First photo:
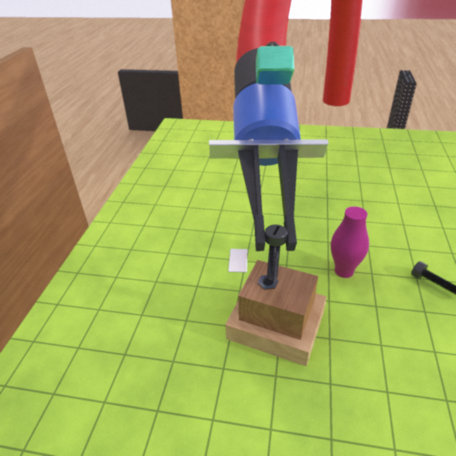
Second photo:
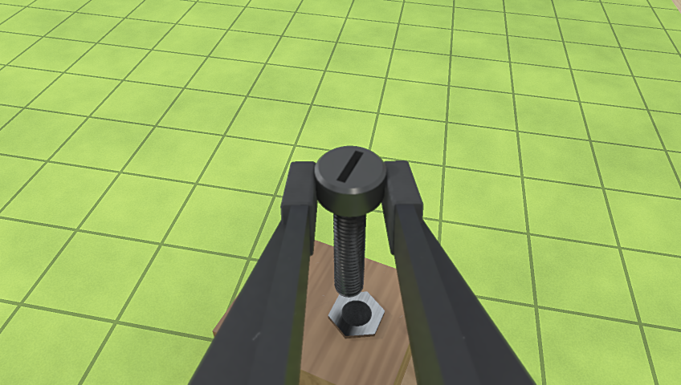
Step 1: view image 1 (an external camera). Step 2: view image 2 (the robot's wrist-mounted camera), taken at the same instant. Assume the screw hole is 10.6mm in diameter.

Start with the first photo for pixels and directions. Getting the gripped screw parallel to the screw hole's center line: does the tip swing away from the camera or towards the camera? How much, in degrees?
1° away
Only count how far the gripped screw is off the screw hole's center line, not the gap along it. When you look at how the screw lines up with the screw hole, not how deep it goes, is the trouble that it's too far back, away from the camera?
No
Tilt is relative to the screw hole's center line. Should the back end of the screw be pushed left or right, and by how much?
Left, 2°
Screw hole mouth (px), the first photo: (268, 281)
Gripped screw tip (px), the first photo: (272, 276)
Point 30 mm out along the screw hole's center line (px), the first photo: (269, 258)
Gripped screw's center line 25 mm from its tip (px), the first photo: (273, 256)
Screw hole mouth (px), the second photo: (356, 313)
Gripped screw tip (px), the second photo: (348, 285)
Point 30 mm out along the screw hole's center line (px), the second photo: (361, 257)
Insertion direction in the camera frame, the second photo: [-0.03, 0.72, 0.69]
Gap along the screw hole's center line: 10.4 mm
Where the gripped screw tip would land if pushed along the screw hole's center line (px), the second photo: (347, 303)
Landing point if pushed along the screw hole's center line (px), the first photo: (271, 284)
